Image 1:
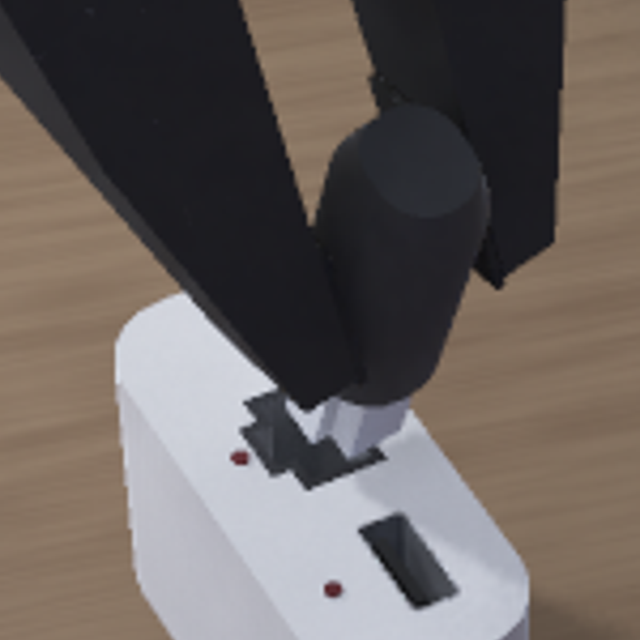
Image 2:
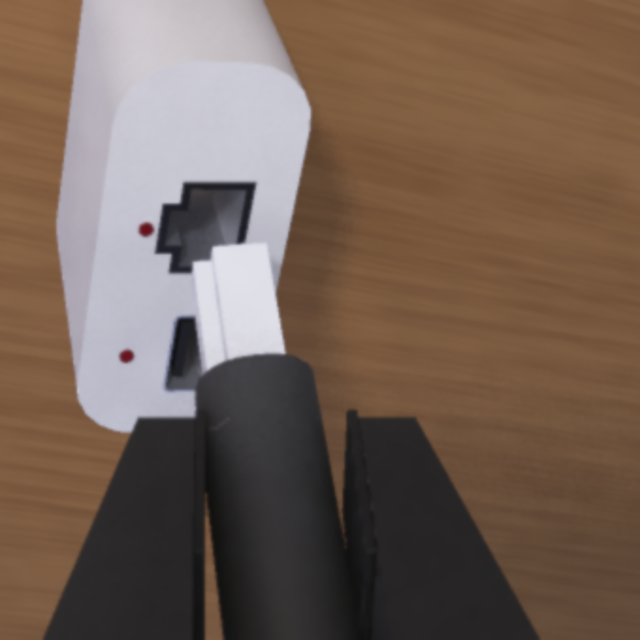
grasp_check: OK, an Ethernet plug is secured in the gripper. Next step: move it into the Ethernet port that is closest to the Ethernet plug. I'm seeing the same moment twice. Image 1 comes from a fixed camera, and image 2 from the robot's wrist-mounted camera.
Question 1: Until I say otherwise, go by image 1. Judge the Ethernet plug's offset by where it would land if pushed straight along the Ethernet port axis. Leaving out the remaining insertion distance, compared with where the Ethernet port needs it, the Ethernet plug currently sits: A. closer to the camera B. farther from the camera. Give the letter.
A
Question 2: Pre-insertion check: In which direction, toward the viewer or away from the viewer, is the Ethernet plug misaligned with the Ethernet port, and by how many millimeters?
Toward the viewer, 1 mm
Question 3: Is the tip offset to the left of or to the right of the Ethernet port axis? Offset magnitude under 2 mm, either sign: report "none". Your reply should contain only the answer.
Right
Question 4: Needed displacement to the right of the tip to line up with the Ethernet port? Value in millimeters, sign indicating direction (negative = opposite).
-3
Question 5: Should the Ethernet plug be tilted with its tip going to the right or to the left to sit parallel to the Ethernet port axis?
Right
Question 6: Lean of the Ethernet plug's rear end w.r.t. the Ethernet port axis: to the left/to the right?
Right
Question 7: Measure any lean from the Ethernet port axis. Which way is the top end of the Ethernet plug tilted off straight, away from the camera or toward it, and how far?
Toward the camera, 19 degrees
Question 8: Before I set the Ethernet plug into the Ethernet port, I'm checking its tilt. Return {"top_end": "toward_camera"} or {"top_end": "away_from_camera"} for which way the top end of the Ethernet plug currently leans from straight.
{"top_end": "toward_camera"}
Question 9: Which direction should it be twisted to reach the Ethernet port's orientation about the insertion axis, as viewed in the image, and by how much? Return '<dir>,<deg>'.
clockwise,8
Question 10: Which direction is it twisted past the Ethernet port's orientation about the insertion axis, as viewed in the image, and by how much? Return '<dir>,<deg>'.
counterclockwise,8
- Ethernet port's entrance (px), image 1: (314, 430)
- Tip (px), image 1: (342, 401)
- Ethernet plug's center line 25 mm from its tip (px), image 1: (377, 292)
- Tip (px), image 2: (235, 267)
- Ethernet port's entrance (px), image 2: (212, 228)
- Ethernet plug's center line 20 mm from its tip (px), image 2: (259, 423)
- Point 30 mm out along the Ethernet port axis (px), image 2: (263, 405)
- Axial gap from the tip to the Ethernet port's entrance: 5 mm
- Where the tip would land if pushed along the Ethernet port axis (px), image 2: (227, 241)
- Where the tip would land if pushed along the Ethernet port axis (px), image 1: (344, 435)
